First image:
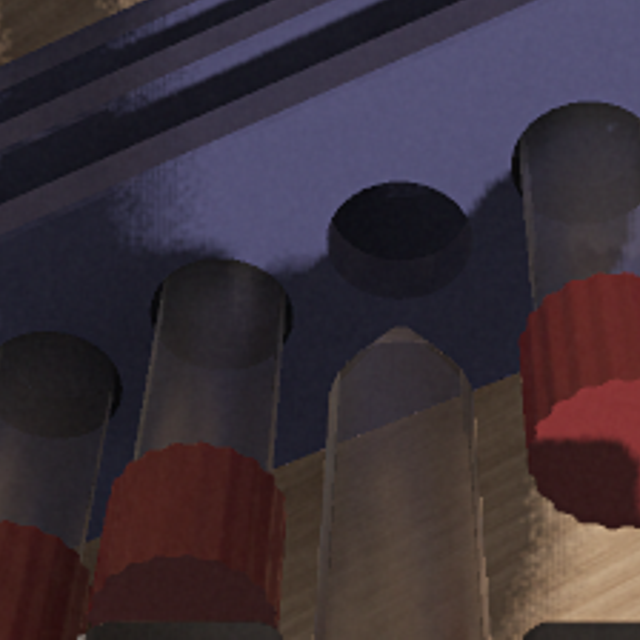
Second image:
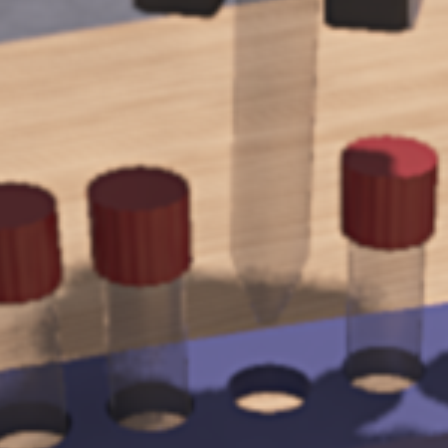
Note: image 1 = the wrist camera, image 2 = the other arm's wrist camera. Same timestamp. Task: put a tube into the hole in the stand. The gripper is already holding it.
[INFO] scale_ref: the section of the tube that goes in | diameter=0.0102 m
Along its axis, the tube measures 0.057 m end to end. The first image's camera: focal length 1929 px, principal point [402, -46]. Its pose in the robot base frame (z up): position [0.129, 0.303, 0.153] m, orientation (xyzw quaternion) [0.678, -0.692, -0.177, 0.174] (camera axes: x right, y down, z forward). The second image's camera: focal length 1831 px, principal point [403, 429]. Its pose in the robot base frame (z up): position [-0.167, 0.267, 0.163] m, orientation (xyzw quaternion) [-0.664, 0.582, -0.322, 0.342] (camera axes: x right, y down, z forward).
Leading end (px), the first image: [401, 341]
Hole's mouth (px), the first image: [399, 241]
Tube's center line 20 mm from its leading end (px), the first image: [401, 494]
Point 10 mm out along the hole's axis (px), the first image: [399, 323]
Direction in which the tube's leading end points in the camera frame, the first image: [0.00, -0.30, 0.95]
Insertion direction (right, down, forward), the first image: [0.00, -0.48, 0.88]
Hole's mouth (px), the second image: [269, 386]
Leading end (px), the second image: [267, 322]
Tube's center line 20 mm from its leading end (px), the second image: [272, 172]
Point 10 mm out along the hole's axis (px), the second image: [268, 322]
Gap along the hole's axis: 10.7 mm
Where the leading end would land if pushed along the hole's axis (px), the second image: [268, 391]
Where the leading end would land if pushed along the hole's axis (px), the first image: [401, 253]

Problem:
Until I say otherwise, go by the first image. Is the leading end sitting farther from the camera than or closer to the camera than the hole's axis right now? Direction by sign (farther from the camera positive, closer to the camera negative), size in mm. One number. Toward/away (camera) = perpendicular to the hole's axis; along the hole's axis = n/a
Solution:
1.2

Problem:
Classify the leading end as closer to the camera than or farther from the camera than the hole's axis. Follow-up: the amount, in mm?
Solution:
1.2 mm farther

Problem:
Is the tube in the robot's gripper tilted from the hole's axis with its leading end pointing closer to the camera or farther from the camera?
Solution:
Farther

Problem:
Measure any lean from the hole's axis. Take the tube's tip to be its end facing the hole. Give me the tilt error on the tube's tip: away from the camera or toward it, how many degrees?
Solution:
Away from the camera, 11°

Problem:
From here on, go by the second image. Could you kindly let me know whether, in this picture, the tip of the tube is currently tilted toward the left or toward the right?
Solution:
The tip is tilted toward the left.

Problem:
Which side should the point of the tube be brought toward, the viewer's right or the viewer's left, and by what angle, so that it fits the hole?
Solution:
The viewer's right, 2°
